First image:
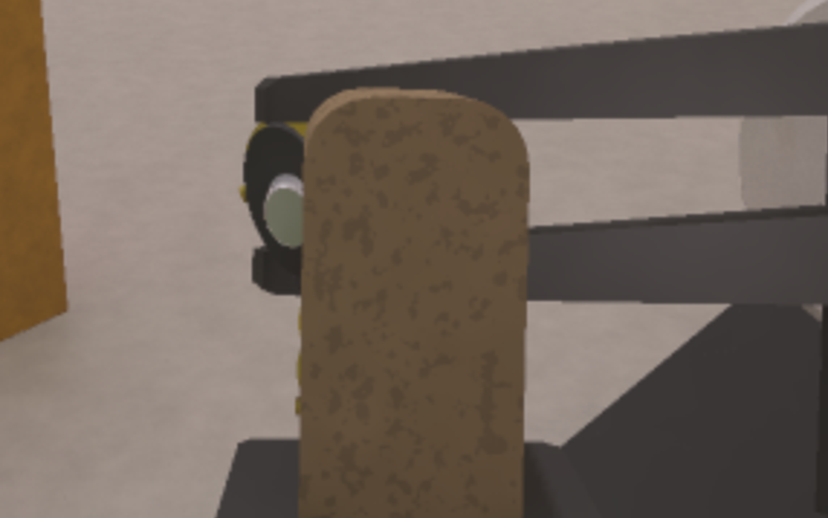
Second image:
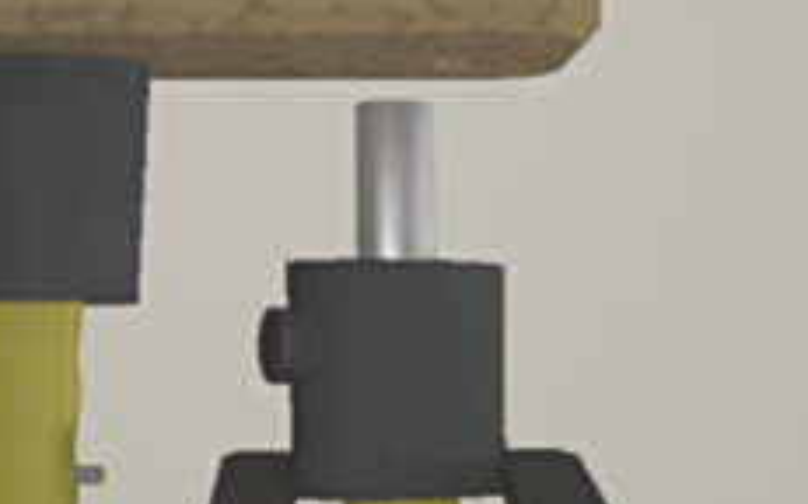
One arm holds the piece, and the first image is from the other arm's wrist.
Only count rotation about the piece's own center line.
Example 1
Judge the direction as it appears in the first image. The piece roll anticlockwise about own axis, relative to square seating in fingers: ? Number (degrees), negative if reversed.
19
